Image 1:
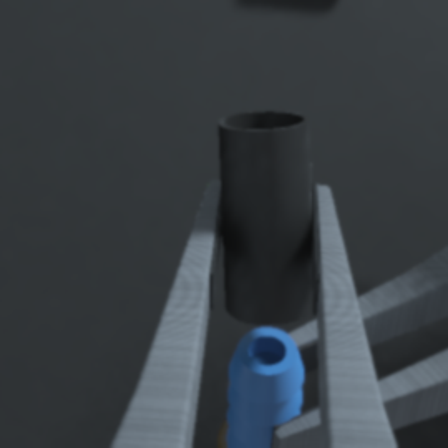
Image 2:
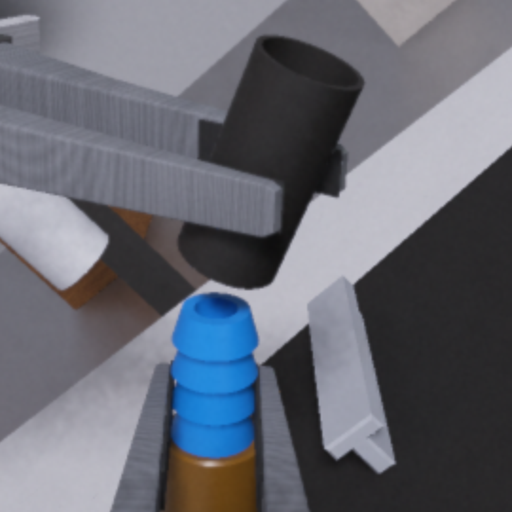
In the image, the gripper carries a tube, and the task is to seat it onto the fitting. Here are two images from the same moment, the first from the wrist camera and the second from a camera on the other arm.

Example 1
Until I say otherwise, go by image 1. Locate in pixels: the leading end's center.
(269, 305)
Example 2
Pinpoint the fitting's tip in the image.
(267, 350)
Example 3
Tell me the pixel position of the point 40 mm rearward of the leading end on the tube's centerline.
(264, 128)
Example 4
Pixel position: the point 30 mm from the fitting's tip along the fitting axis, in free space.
(273, 245)
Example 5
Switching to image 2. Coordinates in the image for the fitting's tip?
(216, 308)
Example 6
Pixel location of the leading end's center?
(226, 257)
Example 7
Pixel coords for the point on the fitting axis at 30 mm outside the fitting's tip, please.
(220, 163)
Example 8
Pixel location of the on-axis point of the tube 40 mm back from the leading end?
(306, 71)
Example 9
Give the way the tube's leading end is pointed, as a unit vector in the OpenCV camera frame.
[-0.34, 0.84, 0.43]
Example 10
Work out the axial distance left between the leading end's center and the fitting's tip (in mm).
11.4 mm
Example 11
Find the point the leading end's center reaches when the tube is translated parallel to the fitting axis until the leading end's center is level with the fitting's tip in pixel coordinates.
(224, 311)
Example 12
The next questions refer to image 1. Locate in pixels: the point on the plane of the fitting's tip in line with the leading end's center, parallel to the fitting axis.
(267, 343)
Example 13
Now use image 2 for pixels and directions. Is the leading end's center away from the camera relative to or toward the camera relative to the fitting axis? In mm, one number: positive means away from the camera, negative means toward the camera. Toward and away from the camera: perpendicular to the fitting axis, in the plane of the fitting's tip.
-1.1
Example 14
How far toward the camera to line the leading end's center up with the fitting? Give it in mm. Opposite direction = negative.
-1.1
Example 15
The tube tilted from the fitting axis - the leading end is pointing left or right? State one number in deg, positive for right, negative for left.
-19
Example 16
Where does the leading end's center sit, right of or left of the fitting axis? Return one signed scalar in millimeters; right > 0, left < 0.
1.7
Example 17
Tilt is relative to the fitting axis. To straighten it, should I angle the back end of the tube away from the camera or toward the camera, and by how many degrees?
Away from the camera, 7 degrees
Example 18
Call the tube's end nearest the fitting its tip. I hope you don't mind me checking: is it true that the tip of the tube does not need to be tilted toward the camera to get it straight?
No
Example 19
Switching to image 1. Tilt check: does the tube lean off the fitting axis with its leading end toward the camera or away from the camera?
Toward
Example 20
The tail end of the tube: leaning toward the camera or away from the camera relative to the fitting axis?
Away
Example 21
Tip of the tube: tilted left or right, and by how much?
Right by 5°
